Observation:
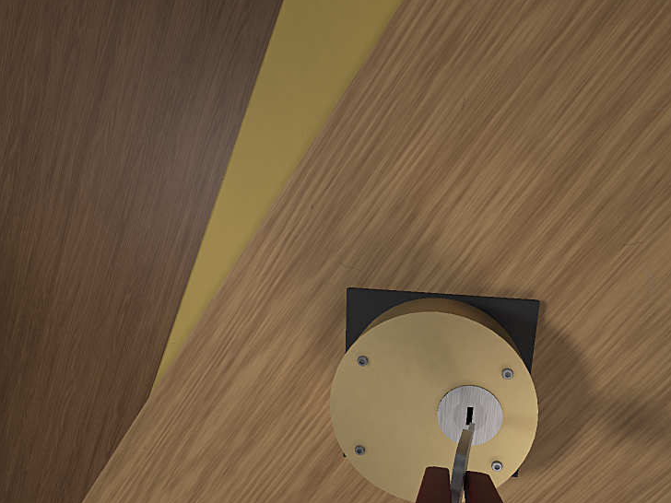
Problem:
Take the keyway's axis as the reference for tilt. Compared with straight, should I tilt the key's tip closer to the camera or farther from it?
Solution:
Closer to the camera.
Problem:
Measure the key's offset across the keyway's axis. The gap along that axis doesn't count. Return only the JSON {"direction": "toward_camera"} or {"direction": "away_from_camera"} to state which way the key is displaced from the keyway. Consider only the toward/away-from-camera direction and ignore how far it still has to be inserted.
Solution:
{"direction": "toward_camera"}
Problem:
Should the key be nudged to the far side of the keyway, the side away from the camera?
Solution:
Yes
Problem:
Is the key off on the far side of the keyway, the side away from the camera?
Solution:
No
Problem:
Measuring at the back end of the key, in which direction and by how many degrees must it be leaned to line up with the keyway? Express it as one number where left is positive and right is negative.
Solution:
-7°
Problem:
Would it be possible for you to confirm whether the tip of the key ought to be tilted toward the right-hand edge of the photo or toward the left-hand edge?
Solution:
It ought to be tilted toward the left-hand edge.
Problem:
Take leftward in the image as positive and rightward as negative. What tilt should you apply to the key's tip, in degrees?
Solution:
7°
